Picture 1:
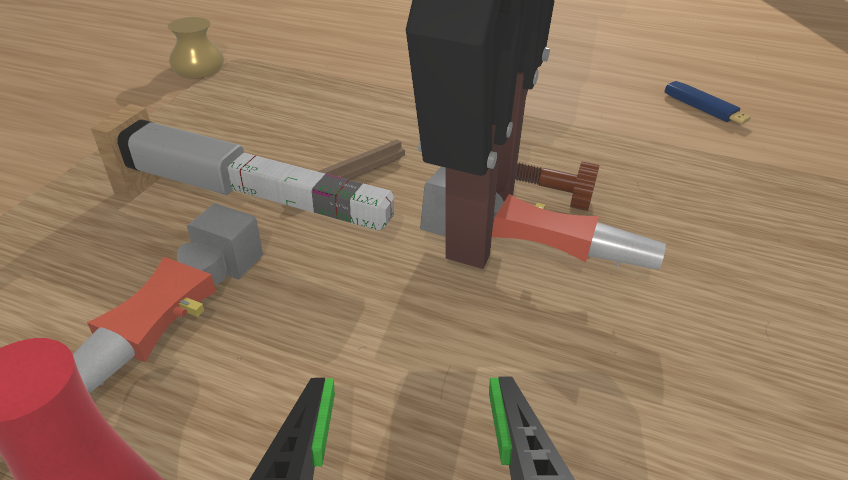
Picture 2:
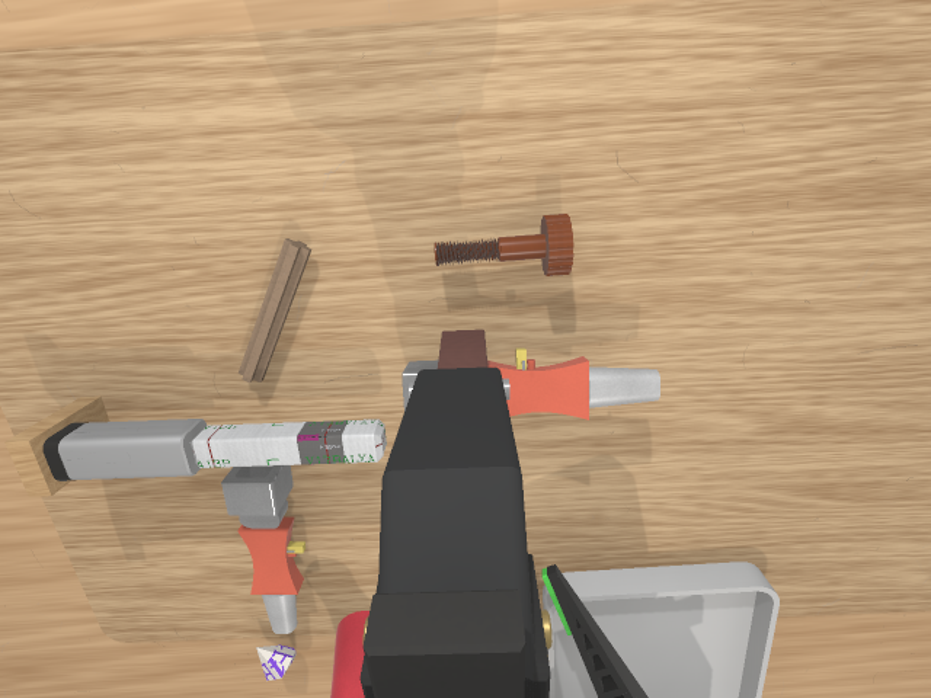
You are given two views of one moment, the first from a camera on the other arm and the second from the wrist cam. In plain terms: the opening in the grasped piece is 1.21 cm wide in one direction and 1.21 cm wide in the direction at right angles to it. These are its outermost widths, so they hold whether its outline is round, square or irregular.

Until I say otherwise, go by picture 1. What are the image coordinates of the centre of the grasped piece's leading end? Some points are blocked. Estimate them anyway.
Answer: [431, 197]

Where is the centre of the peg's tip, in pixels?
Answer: [389, 212]

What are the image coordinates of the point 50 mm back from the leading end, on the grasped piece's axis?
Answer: [565, 231]

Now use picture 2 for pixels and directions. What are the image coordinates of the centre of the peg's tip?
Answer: [384, 440]

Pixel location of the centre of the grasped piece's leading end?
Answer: [407, 394]

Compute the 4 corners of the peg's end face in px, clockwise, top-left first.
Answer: [384, 423], [387, 444], [383, 457], [380, 435]

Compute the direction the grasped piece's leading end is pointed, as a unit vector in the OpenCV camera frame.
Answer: [-1.00, 0.04, 0.02]

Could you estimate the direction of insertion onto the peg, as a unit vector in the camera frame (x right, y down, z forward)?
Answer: [-1.00, 0.04, 0.02]

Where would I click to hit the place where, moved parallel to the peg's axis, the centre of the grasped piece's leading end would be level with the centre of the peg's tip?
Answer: [379, 395]

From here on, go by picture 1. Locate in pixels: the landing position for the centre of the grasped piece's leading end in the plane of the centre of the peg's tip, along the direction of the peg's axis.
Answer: [407, 191]

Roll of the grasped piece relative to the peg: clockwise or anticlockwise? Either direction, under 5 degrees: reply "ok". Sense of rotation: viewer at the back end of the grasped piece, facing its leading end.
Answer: Clockwise

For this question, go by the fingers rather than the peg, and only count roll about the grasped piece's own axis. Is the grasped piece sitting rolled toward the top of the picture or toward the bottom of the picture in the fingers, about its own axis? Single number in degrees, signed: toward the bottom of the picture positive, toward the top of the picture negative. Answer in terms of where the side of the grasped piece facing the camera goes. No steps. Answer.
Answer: -16

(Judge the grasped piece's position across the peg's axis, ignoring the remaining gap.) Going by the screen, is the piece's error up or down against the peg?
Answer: The error is up on the screen.

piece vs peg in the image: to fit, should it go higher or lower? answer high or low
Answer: low

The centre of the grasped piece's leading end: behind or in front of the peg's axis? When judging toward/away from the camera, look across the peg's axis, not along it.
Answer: Behind

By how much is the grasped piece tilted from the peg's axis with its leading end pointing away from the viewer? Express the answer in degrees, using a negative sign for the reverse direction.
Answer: 0

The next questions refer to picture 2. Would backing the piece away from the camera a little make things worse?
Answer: No

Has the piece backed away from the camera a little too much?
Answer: No
